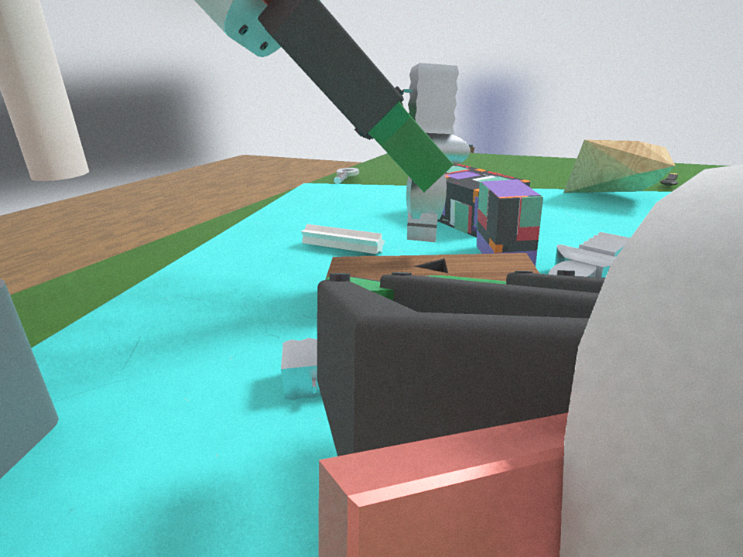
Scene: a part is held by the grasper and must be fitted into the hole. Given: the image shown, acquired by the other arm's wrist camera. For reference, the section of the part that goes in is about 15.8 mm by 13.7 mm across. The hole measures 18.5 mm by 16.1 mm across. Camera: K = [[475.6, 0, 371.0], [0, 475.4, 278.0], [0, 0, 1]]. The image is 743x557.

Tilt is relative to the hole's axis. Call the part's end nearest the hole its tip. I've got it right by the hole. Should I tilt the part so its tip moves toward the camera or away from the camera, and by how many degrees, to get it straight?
Tip away from the camera, 10°
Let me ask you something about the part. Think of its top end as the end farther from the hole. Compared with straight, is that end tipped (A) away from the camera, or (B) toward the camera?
A
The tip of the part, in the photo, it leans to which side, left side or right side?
left
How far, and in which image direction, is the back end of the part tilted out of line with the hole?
3° to the right
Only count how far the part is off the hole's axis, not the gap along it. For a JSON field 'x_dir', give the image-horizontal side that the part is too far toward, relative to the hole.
left
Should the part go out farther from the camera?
No
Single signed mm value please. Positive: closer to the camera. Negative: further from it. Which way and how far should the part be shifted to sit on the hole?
7.8
